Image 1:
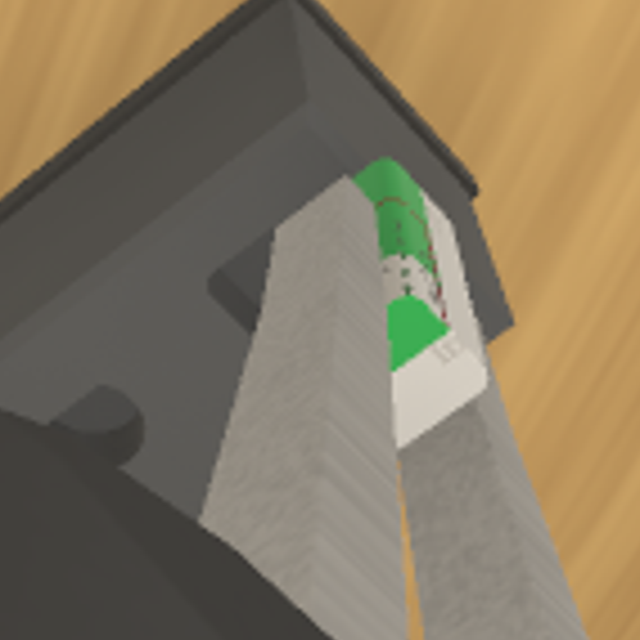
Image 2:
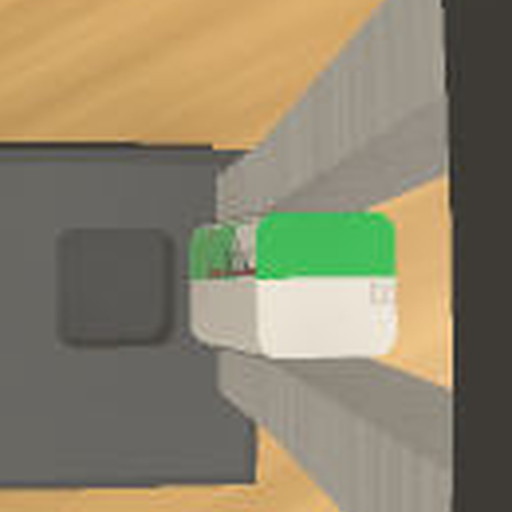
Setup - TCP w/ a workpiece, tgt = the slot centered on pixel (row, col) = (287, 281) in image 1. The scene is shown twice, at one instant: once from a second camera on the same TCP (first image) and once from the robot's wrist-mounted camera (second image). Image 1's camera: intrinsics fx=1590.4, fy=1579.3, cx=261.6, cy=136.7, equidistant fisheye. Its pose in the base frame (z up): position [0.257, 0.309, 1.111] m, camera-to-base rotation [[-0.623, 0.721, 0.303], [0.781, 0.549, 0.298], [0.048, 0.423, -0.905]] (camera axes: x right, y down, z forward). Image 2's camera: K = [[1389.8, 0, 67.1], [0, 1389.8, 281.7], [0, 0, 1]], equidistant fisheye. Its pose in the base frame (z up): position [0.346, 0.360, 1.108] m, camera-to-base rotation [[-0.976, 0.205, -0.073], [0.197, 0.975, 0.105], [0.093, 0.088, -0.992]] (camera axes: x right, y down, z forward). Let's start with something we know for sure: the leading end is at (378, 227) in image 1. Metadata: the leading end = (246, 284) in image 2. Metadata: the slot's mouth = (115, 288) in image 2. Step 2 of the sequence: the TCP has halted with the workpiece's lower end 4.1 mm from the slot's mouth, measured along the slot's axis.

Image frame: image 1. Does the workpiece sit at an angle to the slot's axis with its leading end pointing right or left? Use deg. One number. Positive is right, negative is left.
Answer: 3
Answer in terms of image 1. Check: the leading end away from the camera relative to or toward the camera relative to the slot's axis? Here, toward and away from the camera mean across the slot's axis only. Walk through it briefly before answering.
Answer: Leading end at (378, 227), slot at (281, 287)
Gap along the axis ≈ 4.1 mm
Pushed straight in, it lands at (374, 211)
Its miss has a component of 59.2 px toward the camera
Scale that way ≈ 7.02 px/mm
Offset = 59.2 / 7.02 = 8.4 mm
=> toward
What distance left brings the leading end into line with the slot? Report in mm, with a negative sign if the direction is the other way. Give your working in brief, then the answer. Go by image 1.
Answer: Leading end at (378, 227), slot at (281, 287)
Gap along the axis ≈ 4.1 mm
Pushed straight in, it lands at (374, 211)
Its miss has a component of 105.5 px right
Scale that way ≈ 8.13 px/mm
Offset = 105.5 / 8.13 = 13.0 mm
=> 13.0
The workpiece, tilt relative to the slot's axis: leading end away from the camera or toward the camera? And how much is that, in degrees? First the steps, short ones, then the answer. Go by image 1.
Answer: If it were straight, the workpiece would be seen about 29° from end-on
It's seen about 25° from end-on
Its back end leans 29 - 25 = 4° toward the camera, so its leading end points away from the camera
=> away, 4°
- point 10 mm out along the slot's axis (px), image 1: (286, 330)
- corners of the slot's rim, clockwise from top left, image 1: (197, 283), (288, 214), (363, 291), (273, 357)
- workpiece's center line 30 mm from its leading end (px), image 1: (395, 347)
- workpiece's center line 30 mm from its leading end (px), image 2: (312, 284)
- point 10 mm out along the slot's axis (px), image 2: (126, 296)
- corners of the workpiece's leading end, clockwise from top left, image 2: (189, 226), (301, 225), (303, 340), (190, 343)
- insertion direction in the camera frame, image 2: [-0.09, -0.09, 0.99]
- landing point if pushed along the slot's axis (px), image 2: (239, 281)
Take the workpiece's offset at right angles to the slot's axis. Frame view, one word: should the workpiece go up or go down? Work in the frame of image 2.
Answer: down
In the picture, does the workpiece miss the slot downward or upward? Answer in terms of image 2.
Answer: It misses upward in the picture.
